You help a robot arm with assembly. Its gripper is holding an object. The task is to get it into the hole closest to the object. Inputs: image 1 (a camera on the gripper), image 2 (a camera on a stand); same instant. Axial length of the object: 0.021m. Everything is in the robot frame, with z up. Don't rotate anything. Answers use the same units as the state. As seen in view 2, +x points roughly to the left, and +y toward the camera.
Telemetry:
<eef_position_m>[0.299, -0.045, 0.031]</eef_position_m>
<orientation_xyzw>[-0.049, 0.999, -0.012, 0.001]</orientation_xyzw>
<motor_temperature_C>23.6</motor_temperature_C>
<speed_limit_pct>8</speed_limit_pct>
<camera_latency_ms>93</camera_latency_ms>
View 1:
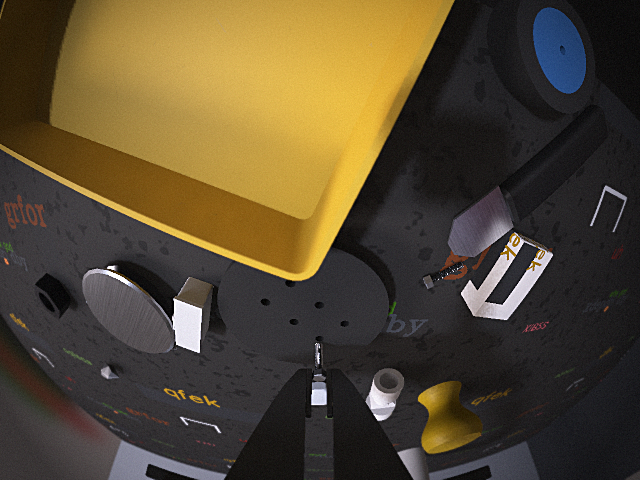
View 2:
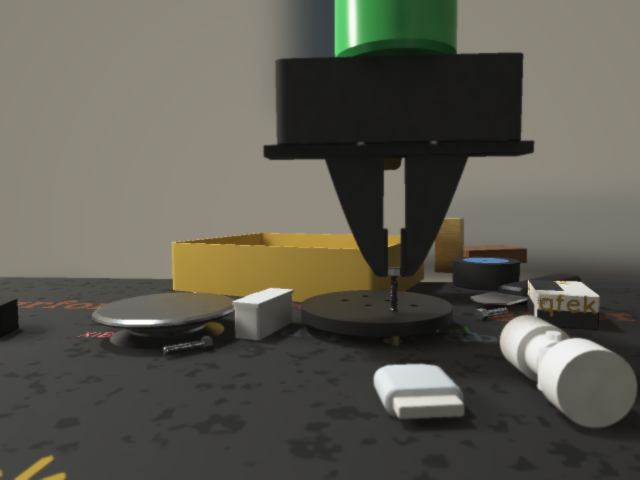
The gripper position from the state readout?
[0.299, -0.045, 0.031]
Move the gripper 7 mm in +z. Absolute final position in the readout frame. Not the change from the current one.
[0.299, -0.045, 0.038]
